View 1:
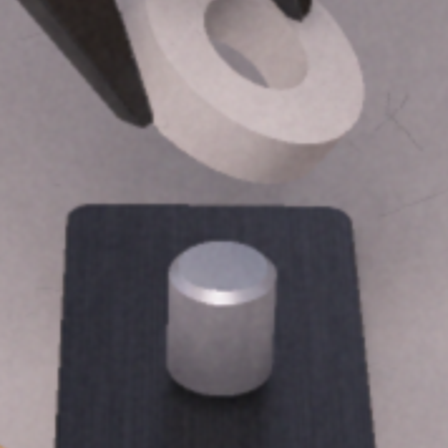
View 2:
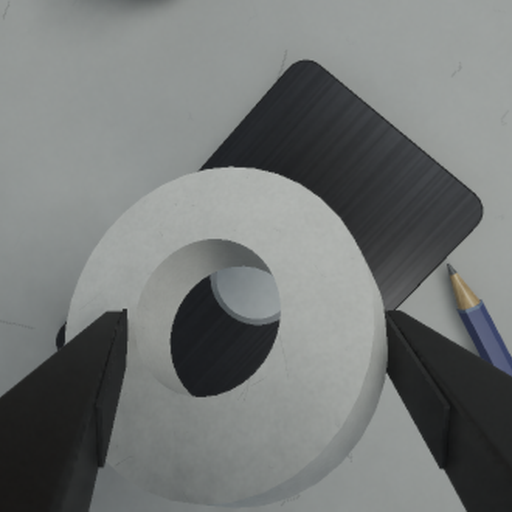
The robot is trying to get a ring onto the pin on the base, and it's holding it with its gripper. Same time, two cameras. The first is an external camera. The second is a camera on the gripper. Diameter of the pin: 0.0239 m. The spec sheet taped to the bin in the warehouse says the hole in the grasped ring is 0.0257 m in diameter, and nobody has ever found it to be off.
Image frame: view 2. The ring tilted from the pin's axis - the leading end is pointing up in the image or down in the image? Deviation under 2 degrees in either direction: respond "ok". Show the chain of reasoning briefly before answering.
Leading end at (234, 334)
10 mm back along its center line: (213, 319)
If it were straight, that would be at (225, 352)
The difference has a component of 28.9 px up in the image
At about 6.05 px/mm, that's 28.9 / 6.05 = 4.8 mm
Its rear end leans asin(4.8 / 10) = 29° that way, so its leading end points down in the image
Answer: Down
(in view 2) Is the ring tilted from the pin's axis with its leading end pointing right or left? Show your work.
Leading end at (234, 334)
10 mm back along its center line: (213, 319)
If it were straight, that would be at (225, 352)
The difference has a component of 13.1 px left
At about 5.93 px/mm, that's 13.1 / 5.93 = 2.2 mm
Its rear end leans asin(2.2 / 10) = 13° that way, so its leading end points right
Answer: Right
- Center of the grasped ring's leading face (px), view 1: (222, 83)
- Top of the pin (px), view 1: (223, 266)
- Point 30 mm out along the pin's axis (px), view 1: (226, 151)
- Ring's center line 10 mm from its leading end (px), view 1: (246, 54)
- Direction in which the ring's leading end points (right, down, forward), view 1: [-0.50, 0.62, 0.61]
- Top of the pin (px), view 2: (254, 280)
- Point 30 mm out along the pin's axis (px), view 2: (237, 308)
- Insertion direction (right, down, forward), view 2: [0.22, 0.03, 0.97]
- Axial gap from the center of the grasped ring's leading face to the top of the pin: 47.8 mm
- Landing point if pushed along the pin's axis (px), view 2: (261, 281)
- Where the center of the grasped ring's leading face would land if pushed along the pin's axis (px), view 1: (216, 268)
